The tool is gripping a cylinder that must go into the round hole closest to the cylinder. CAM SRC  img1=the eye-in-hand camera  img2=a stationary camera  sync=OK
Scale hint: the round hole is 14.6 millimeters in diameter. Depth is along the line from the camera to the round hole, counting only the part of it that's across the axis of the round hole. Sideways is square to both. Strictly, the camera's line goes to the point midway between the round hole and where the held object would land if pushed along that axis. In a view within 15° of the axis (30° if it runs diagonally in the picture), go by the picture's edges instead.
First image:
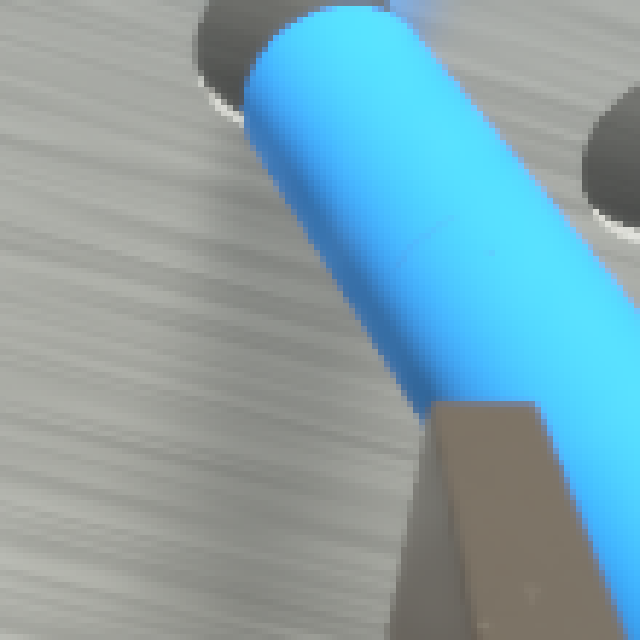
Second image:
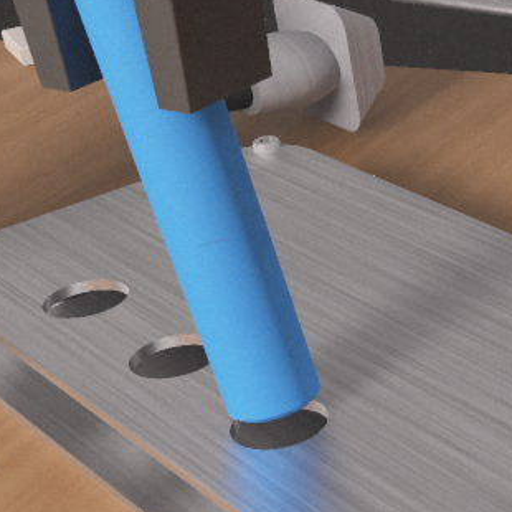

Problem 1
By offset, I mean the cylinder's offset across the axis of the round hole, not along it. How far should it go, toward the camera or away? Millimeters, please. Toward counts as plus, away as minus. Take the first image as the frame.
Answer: +4 mm

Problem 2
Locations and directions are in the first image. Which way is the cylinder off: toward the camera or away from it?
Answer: Away from the camera, 4 mm.

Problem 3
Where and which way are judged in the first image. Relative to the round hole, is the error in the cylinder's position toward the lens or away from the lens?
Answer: Away from the lens

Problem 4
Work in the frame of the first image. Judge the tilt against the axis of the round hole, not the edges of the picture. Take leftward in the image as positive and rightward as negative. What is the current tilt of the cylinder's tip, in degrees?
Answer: 8.9°

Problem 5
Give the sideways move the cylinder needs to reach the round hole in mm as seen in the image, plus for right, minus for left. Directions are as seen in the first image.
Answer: -1 mm

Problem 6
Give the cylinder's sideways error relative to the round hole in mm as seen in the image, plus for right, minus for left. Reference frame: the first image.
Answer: +1 mm

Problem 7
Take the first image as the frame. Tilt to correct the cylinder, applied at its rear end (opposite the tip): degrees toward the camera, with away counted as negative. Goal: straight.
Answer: 4.3°

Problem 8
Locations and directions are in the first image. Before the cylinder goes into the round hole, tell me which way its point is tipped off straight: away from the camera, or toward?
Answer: Toward
